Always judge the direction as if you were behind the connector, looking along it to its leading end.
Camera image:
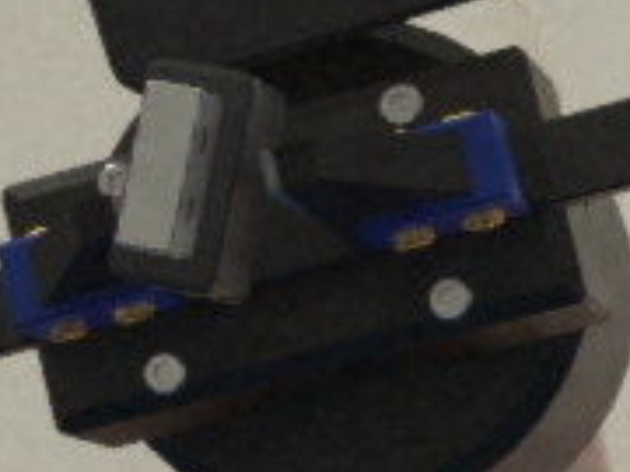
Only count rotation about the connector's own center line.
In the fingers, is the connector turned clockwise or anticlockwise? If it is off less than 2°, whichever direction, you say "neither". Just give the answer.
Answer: Anticlockwise
